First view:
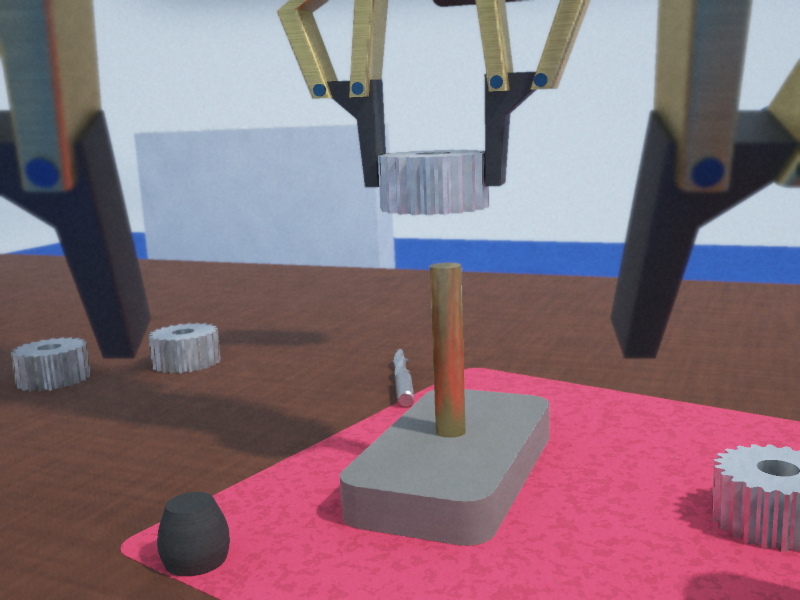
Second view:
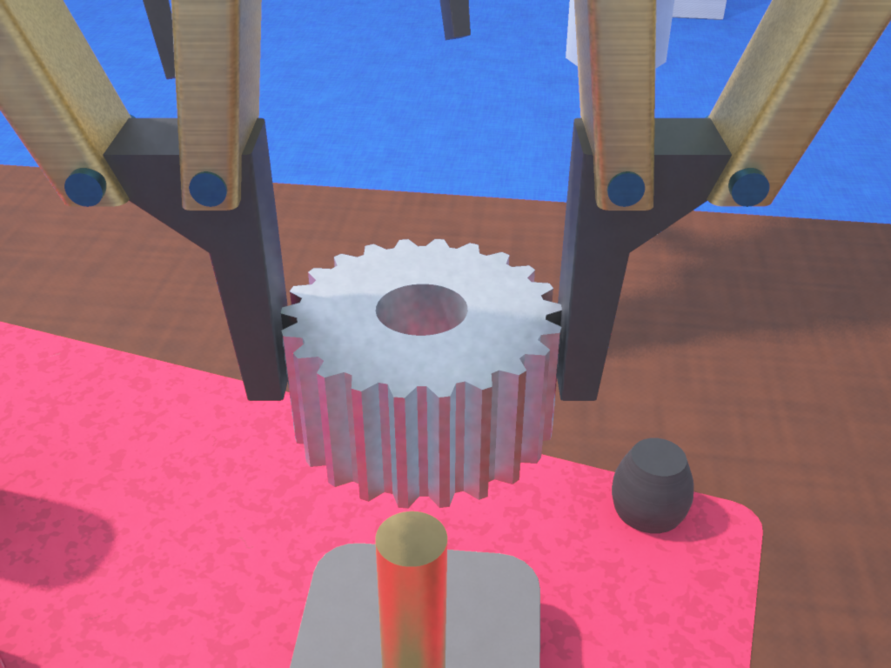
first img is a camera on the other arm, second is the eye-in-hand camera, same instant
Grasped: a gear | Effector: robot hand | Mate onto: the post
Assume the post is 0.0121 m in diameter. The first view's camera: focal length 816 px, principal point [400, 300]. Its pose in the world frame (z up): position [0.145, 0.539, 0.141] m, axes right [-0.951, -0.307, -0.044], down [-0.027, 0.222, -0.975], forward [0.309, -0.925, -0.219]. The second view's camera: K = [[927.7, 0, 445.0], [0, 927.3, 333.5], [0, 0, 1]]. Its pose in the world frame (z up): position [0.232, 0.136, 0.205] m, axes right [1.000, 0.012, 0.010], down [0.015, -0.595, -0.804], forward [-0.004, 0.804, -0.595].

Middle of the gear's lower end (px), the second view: [423, 414]
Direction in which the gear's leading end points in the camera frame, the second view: [0.00, 0.81, 0.58]
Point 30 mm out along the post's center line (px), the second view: [409, 401]

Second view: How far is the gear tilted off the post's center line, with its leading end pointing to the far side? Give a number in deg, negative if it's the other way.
-1
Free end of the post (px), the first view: [445, 265]

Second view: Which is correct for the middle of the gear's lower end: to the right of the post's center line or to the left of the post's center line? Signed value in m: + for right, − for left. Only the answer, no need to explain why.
0.0022
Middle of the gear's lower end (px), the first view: [434, 207]
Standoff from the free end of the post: 0.0229 m
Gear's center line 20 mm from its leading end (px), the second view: [421, 308]
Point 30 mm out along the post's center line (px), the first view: [442, 187]
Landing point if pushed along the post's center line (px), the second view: [424, 514]
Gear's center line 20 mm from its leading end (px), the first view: [433, 153]
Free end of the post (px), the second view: [411, 538]
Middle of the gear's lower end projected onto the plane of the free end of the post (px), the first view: [436, 268]

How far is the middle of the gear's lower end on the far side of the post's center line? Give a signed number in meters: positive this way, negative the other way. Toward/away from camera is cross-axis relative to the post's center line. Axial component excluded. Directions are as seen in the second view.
0.0053

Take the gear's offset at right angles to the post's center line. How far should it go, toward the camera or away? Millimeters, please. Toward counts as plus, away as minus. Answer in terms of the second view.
+5.3 mm

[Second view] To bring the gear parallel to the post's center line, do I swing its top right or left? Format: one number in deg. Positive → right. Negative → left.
1

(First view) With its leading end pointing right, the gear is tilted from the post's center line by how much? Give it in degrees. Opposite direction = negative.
0

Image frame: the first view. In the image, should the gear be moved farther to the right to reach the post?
Yes
